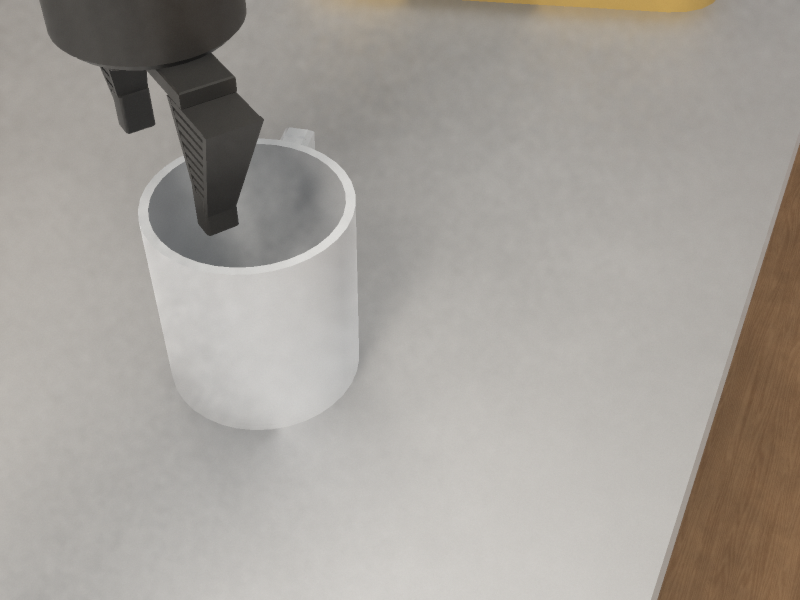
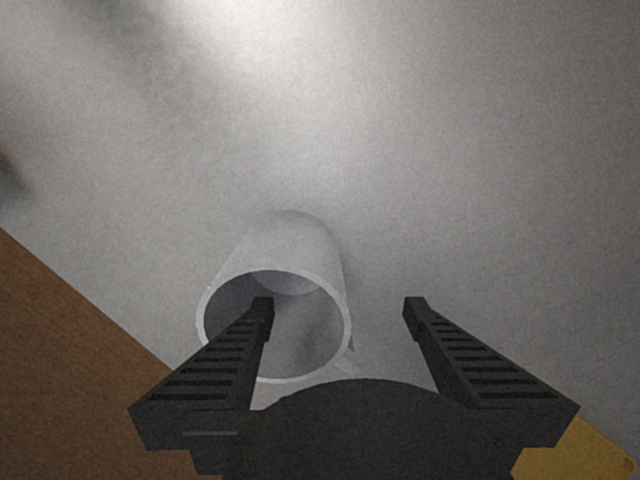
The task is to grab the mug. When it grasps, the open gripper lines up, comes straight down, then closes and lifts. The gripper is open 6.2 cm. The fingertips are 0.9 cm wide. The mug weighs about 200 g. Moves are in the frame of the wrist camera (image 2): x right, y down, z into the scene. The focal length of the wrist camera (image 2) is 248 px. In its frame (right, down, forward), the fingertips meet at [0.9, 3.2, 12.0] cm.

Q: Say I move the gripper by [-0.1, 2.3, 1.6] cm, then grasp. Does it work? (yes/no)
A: yes

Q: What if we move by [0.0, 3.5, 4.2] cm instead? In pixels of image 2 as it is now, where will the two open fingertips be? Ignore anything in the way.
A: [286, 342] and [381, 341]

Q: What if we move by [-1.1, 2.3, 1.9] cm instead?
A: [261, 338] and [371, 338]
